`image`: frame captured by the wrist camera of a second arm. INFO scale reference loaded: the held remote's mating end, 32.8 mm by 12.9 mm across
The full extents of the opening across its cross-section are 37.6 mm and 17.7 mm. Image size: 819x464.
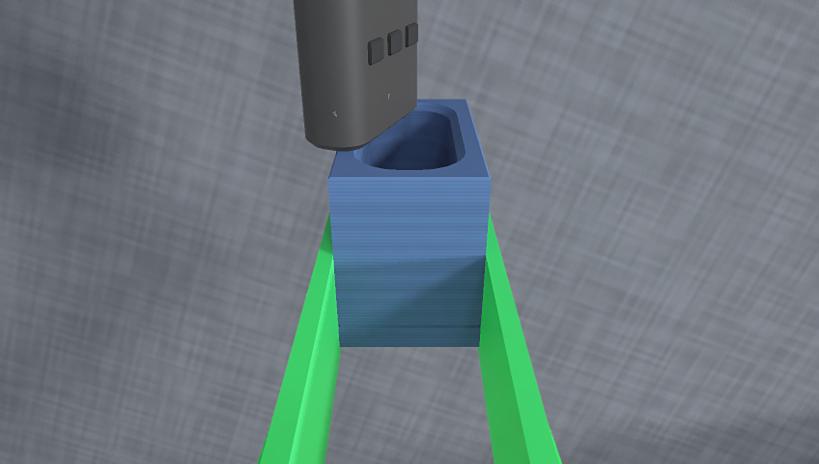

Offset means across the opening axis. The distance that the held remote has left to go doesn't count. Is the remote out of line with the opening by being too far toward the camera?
No

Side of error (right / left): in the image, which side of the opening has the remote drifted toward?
Left

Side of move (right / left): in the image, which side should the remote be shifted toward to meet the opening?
Right

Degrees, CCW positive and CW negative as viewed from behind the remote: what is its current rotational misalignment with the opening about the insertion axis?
-23°
